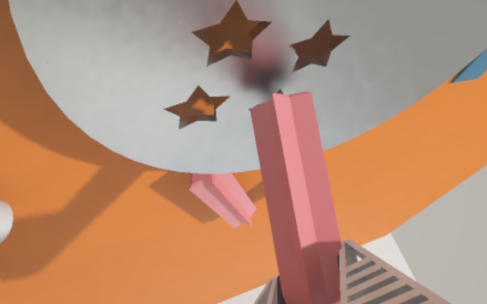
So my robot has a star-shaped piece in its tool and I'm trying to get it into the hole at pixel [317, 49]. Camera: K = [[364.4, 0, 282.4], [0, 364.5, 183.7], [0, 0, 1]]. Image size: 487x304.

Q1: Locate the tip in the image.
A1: x=282, y=100
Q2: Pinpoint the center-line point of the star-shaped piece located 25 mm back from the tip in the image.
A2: x=297, y=179
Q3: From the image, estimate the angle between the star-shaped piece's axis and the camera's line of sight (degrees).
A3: 71.2
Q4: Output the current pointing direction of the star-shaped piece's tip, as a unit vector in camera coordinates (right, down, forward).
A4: [-0.18, -0.98, 0.11]
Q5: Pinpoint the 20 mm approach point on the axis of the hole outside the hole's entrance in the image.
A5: x=348, y=104
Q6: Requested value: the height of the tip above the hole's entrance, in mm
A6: 4.4
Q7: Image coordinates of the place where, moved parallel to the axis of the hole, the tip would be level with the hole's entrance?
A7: x=276, y=89
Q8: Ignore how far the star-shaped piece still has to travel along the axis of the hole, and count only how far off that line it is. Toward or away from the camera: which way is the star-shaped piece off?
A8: Away from the camera
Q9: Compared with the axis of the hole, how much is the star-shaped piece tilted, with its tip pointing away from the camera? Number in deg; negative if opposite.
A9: -10.3
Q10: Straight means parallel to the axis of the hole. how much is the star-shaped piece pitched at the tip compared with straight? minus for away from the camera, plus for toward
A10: +10.3°
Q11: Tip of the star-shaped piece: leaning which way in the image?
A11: Right
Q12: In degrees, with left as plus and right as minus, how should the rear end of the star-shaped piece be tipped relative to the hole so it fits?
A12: -15.7°
